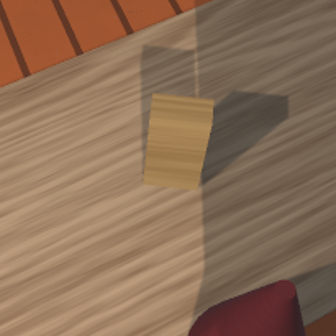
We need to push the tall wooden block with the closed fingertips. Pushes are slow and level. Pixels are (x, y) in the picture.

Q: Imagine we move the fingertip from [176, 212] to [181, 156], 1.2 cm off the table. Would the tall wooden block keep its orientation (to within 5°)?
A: No.
